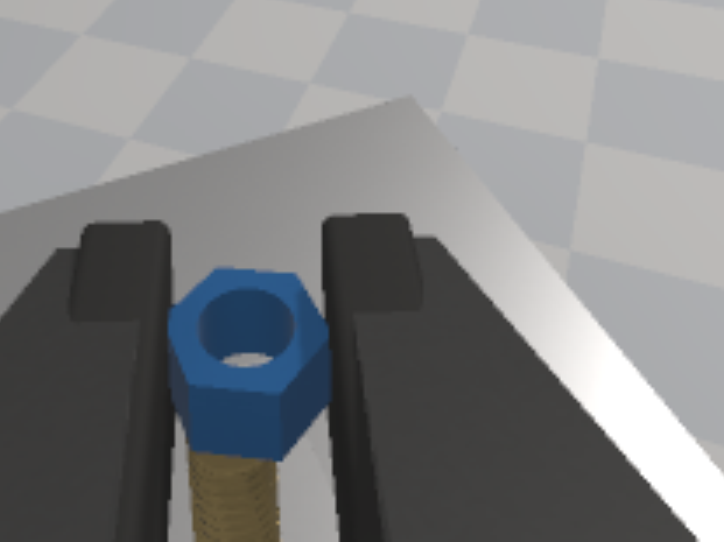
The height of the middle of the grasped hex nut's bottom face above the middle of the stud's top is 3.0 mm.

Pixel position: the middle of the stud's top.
(230, 430)
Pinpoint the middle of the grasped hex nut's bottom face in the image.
(248, 393)
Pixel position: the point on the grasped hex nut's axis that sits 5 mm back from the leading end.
(246, 327)
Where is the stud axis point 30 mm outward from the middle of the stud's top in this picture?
(204, 29)
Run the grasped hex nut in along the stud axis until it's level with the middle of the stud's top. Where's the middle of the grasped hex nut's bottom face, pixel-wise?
(250, 429)
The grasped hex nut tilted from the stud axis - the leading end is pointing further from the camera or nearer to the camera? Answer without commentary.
Nearer
